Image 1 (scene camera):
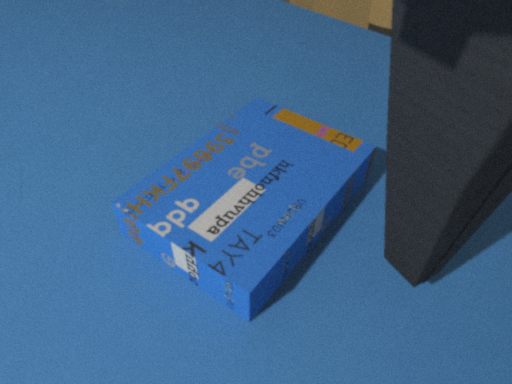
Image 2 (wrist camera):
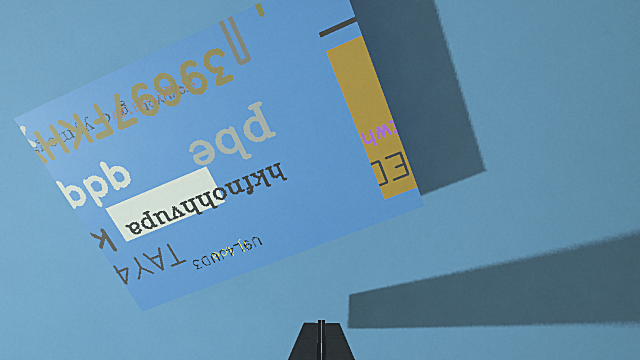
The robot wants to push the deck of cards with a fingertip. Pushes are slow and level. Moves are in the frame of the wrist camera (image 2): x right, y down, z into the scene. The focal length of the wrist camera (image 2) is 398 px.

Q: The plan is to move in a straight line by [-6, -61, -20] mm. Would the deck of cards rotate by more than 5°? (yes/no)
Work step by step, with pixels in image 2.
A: The push goes from [321, 337] to [303, 164].
In image 2, it goes mostly up.
The center of mass is at [232, 154].
The push's line passes right of the center of mass.
Pushing up, right of the center of mass, turns it counterclockwise.
Answer: yes

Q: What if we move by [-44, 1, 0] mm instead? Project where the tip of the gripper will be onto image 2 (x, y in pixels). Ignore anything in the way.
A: [199, 338]

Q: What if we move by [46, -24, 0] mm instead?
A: [449, 269]

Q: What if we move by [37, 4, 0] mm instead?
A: [425, 349]
